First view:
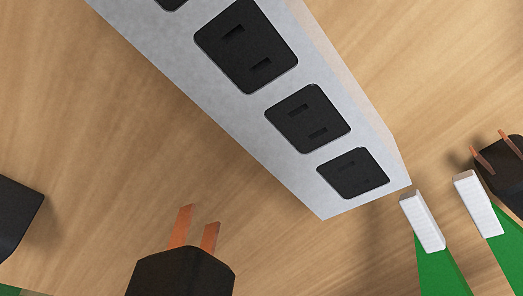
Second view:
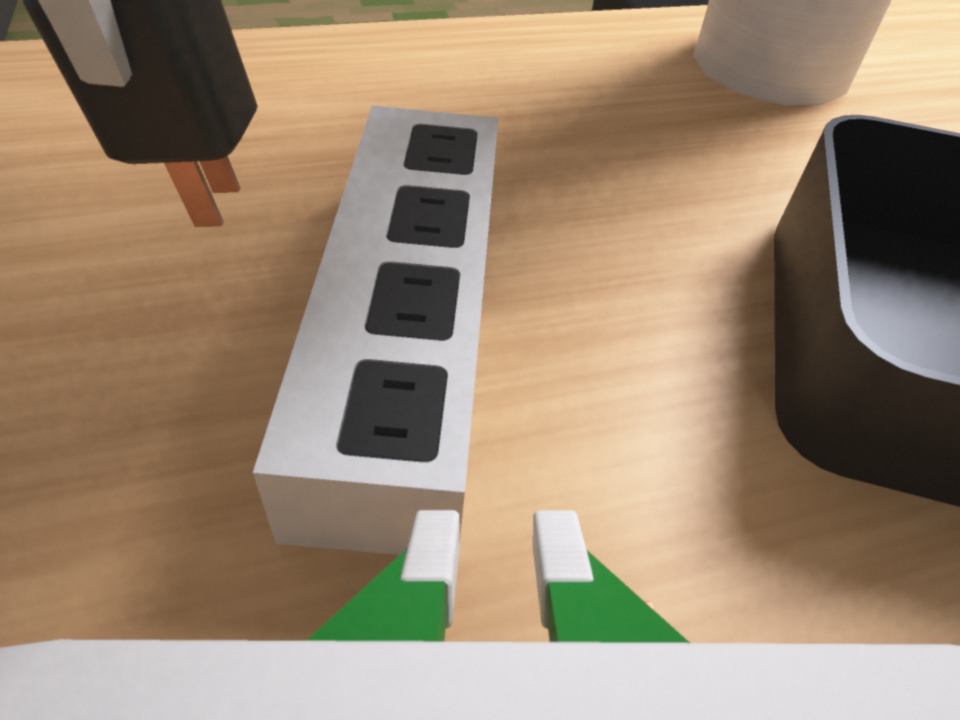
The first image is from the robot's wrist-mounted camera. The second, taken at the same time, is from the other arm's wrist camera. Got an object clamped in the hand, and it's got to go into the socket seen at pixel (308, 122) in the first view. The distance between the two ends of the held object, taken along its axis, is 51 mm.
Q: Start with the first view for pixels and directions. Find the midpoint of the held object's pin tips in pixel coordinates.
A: (201, 214)
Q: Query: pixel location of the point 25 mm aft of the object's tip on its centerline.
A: (181, 285)
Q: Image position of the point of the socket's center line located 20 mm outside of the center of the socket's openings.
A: (314, 164)
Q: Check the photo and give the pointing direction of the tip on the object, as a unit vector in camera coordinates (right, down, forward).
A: [0.13, -0.74, 0.66]
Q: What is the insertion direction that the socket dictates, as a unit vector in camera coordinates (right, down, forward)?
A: [0.00, -0.69, 0.73]
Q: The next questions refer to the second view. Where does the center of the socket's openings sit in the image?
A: (414, 299)
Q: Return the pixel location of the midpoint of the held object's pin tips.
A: (218, 208)
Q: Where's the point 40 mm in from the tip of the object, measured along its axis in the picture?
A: (139, 28)
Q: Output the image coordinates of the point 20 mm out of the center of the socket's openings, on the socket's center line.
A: (414, 234)
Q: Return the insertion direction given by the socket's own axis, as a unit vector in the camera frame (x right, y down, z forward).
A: [-0.07, 0.66, 0.75]
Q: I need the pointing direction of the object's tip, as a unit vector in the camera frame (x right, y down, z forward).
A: [0.09, 0.67, 0.74]
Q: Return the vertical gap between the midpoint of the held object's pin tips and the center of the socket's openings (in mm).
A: 20.2 mm
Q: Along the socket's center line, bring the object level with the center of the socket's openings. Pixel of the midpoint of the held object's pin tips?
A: (236, 275)
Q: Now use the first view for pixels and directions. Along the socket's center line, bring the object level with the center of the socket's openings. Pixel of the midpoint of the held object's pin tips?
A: (207, 172)
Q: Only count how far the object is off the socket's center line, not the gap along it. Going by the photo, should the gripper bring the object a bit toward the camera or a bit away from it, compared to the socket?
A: A bit toward the camera, 25.9 mm.
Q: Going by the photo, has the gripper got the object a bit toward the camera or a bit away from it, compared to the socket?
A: A bit away from the camera, 25.9 mm.
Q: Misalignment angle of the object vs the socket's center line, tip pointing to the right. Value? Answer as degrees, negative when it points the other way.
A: 7.2
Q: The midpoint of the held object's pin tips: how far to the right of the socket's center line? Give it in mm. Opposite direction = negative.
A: -36.4
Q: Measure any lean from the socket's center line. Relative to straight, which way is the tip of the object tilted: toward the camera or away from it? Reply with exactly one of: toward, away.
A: toward
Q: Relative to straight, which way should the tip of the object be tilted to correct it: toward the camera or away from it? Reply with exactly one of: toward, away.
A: away
